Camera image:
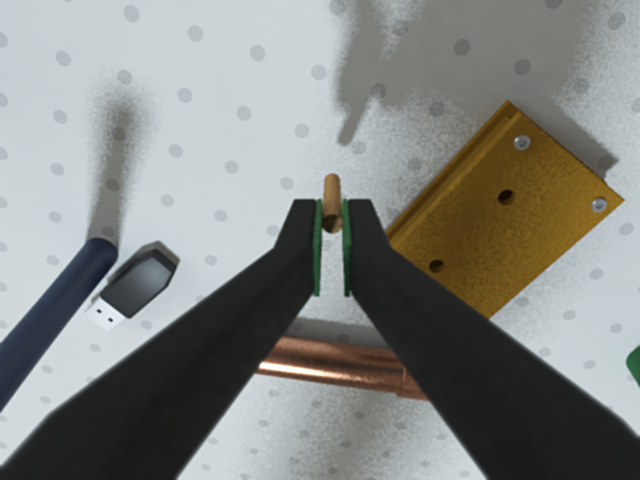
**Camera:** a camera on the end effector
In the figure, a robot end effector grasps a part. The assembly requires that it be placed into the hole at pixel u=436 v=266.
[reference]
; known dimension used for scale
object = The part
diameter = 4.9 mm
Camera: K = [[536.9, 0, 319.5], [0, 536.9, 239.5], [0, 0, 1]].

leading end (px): (332, 181)
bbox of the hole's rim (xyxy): [428, 259, 444, 273]
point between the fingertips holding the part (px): (332, 220)
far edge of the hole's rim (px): (437, 273)
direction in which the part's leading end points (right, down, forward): [0.02, -0.37, 0.93]

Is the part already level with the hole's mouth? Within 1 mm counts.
yes
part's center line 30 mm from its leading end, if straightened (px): (327, 229)
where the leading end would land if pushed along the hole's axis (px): (332, 180)

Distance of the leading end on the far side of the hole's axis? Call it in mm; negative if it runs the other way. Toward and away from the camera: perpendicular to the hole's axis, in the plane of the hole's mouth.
-33

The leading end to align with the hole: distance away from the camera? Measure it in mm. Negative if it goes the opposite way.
+33

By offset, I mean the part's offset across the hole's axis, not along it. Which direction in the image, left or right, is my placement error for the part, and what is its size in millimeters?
Left, 29 mm

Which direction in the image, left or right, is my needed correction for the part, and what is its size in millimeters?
Right, 29 mm

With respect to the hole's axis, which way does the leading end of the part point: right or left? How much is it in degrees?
left, 3°

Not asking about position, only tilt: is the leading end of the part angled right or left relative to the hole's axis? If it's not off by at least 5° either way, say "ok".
ok

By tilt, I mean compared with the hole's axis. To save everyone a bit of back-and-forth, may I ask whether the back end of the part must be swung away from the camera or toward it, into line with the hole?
Away

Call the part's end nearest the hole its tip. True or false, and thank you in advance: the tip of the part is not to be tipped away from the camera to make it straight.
True
